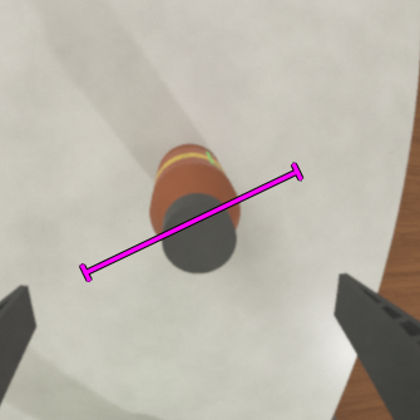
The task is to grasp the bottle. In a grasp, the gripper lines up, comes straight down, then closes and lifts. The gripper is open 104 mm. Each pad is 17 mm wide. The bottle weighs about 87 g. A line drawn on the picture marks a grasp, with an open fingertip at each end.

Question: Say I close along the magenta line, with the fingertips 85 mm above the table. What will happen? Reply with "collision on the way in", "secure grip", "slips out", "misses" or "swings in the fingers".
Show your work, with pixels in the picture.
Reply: Open fingertips: (85, 272) and (297, 171)
Way in: clear.
The fingers overlap it by 23 mm from their tips.
Width at the pads: 32 mm
Once gripped, the pads press on it about 25° from head-on.
Weight: about 87 g
Center of mass: (192, 196), 1 mm horizontally from the middle of where it's gripped
The pads can hold that.
Answer: secure grip
